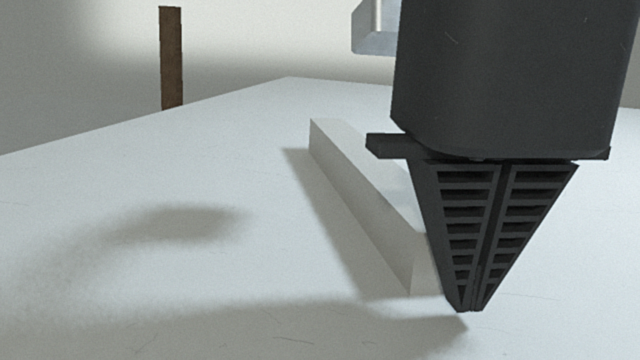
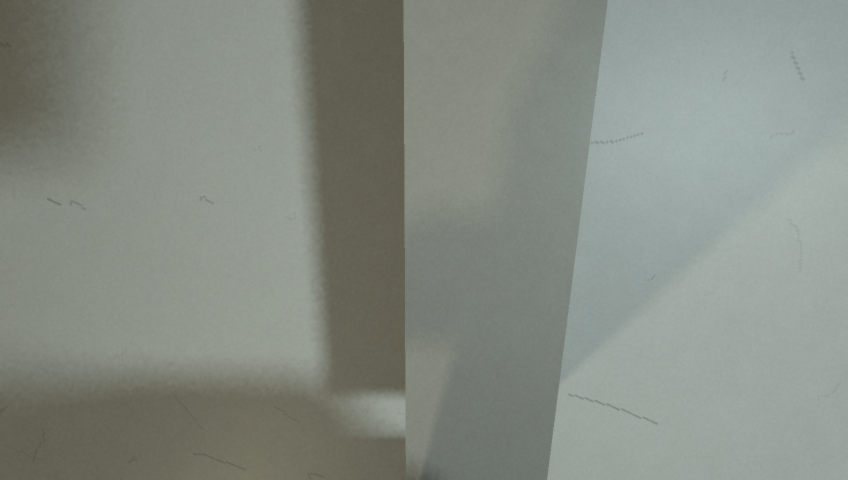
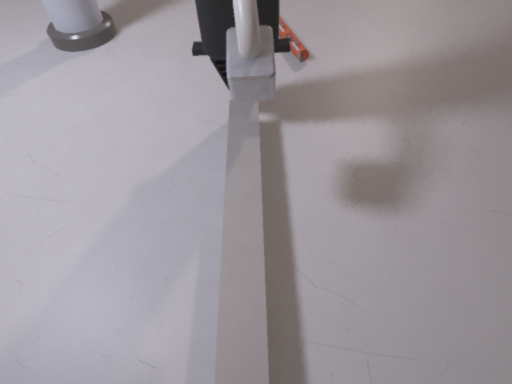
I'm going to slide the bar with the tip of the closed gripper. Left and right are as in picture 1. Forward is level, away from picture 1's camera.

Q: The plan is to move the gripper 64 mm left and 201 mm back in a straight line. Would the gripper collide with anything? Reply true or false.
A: true
